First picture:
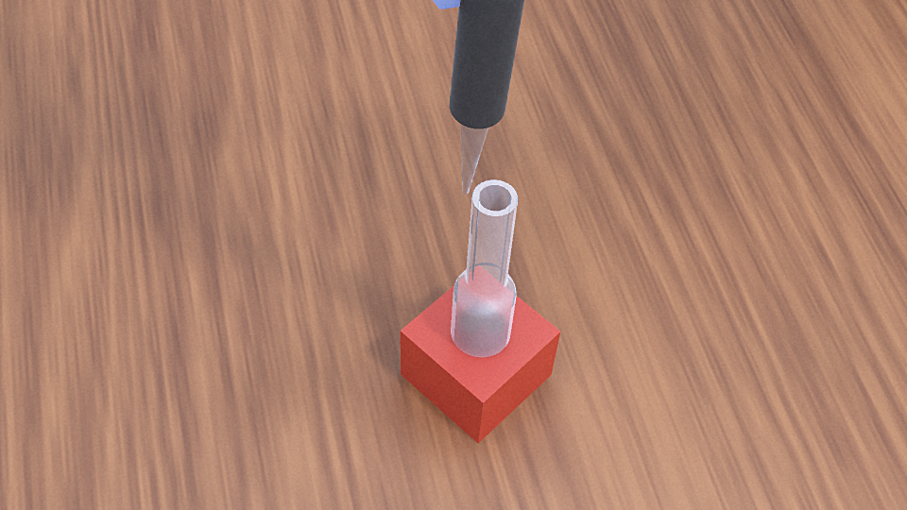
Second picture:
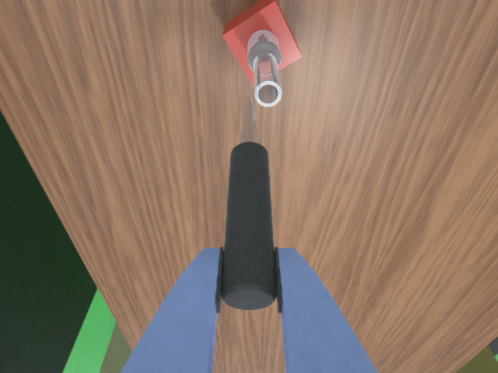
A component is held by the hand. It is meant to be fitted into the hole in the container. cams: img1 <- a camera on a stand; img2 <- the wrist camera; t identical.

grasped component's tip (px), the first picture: (465, 191)
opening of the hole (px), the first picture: (495, 197)
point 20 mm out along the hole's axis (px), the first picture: (499, 158)
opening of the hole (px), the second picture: (268, 94)
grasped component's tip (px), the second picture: (249, 97)
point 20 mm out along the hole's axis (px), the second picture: (270, 111)
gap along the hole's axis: 5.5 mm
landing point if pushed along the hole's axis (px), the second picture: (249, 93)
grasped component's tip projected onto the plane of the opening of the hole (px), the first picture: (464, 201)
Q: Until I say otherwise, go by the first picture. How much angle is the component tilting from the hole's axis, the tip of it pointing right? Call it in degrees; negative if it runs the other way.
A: -2
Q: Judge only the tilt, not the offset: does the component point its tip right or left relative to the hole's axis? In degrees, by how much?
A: left, 2°
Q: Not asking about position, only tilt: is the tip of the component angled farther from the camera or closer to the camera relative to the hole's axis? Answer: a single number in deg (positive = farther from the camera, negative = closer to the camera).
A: 6
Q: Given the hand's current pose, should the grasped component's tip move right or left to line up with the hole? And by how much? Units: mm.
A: right, 9.7 mm
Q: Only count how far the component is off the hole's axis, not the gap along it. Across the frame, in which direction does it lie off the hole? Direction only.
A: left
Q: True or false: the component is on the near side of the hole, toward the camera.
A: True
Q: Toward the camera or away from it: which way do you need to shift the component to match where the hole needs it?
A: Away
